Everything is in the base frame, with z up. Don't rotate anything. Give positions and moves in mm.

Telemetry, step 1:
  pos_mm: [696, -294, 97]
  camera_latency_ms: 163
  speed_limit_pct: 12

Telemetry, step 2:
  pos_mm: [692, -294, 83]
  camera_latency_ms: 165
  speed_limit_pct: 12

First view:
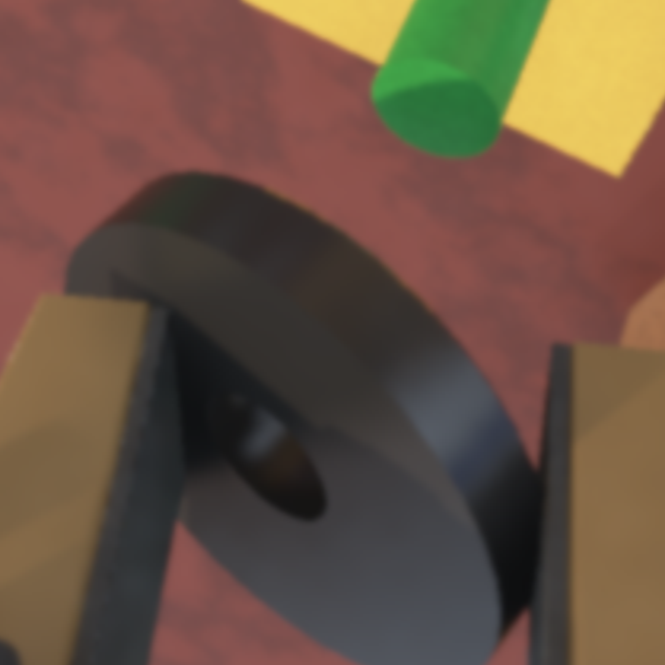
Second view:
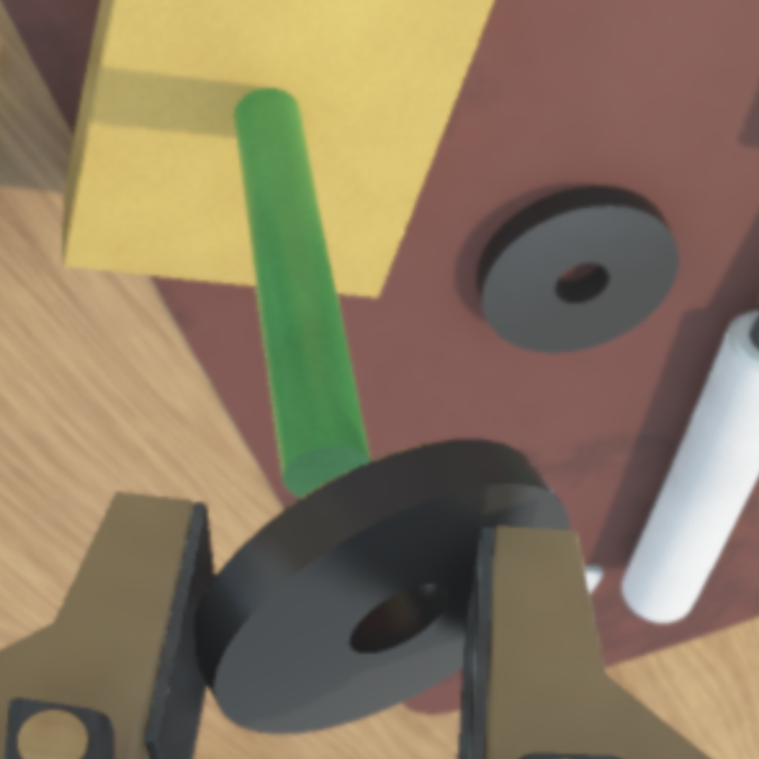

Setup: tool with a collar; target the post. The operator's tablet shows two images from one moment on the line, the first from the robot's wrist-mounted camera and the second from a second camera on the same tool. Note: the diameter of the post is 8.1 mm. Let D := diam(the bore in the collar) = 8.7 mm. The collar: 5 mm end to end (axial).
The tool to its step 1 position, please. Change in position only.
[4, 0, 14]

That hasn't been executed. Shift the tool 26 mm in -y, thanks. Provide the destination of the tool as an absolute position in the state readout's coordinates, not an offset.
[692, -320, 83]

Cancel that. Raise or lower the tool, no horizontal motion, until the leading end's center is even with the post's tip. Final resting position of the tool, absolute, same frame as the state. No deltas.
[692, -294, 67]
